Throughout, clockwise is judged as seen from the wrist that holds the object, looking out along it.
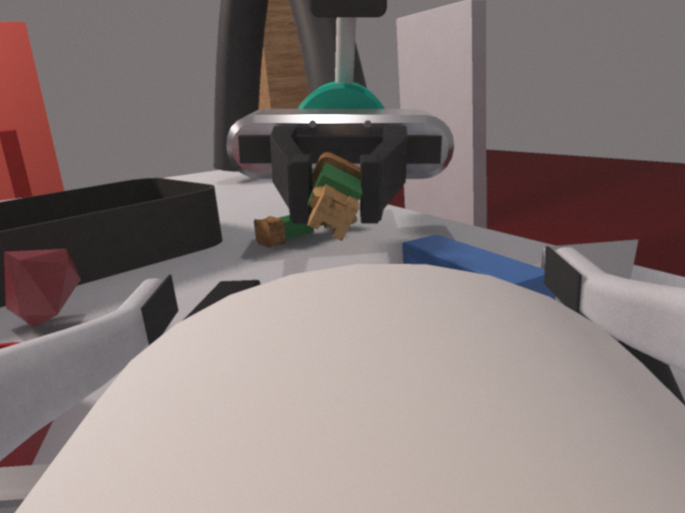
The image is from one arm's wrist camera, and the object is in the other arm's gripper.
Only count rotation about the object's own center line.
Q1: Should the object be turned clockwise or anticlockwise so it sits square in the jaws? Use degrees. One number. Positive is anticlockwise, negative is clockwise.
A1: -26

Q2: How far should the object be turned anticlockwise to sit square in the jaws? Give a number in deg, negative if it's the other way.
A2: -26
